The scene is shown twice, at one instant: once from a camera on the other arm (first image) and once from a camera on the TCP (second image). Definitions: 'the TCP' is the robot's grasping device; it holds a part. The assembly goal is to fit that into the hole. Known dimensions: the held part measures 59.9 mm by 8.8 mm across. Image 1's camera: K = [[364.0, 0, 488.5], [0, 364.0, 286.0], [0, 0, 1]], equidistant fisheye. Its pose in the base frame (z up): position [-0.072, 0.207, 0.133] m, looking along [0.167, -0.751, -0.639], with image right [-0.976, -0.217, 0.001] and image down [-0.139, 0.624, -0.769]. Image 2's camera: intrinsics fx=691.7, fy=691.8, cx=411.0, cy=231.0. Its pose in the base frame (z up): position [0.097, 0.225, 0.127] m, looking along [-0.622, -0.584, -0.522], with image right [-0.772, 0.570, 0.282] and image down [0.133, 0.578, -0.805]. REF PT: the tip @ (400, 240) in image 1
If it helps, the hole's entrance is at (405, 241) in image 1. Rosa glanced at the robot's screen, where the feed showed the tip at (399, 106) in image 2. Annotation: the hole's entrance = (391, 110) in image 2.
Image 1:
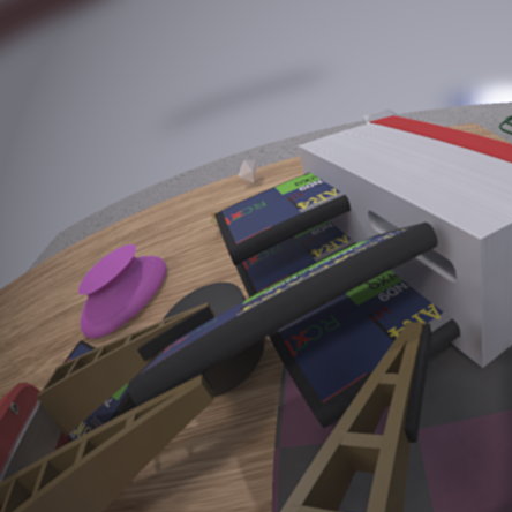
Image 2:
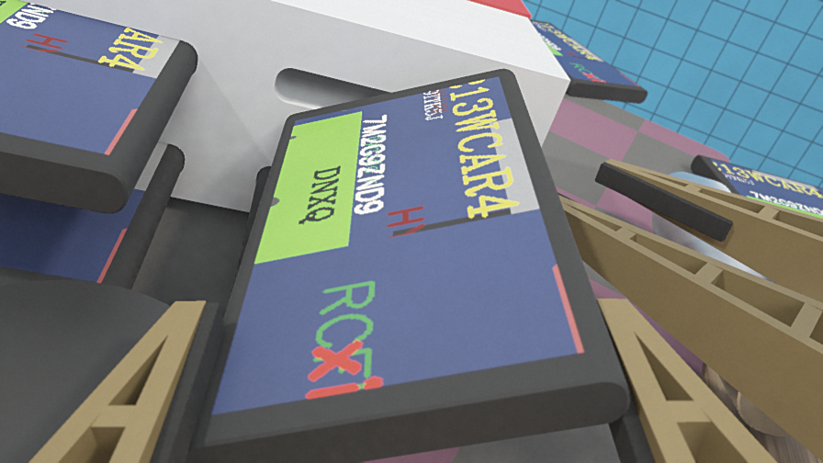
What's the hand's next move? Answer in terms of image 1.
Swing the part's tail end 3° to the near side, pivoting on its tip. Twist it 29° clockwise, as seen from its tail end. Move the part 1.5 mm toward the bottom of the picture and 2.4 mm to the far side. Then slide it straight in.

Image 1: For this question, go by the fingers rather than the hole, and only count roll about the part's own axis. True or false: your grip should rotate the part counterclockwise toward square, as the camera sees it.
False

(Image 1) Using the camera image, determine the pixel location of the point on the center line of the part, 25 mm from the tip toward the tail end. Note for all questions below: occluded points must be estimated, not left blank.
(342, 268)

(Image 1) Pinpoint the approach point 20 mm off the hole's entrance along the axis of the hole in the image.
(361, 263)

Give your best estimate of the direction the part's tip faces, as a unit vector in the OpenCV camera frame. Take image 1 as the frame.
[0.74, -0.45, 0.50]

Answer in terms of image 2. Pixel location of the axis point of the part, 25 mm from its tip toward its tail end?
(399, 153)

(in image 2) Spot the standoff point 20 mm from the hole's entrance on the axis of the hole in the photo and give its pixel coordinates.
(396, 145)

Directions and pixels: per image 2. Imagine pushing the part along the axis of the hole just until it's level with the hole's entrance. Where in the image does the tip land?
(398, 102)

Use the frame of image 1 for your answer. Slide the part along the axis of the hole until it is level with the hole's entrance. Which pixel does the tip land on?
(406, 237)

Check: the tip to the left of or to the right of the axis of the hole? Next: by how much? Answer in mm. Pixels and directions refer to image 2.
Right, 2.0 mm

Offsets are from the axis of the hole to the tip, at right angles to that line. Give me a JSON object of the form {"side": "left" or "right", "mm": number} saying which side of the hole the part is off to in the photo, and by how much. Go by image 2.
{"side": "right", "mm": 2.0}

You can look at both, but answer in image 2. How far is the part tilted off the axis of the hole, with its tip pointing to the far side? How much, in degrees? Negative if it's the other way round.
0
